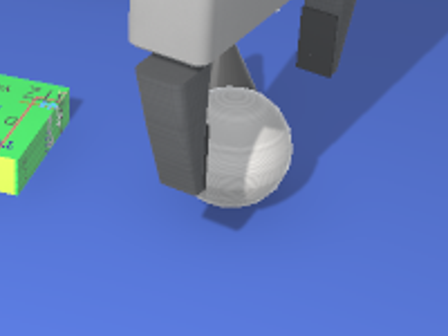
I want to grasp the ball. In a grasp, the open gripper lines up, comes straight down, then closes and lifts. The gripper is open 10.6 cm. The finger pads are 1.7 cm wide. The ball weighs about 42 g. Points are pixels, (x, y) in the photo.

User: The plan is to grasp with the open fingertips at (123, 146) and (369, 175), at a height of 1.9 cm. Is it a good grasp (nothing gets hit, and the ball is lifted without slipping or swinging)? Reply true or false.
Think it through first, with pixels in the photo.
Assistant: Way in: clear.
The fingers overlap it by 3.2 cm from their tips.
Width at the pads: 5.0 cm
Once gripped, the pads press on it head-on.
Weight: about 42 g
Center of mass: (231, 147), 0.1 cm horizontally from the middle of where it's gripped
The pads can hold that.
Answer: true
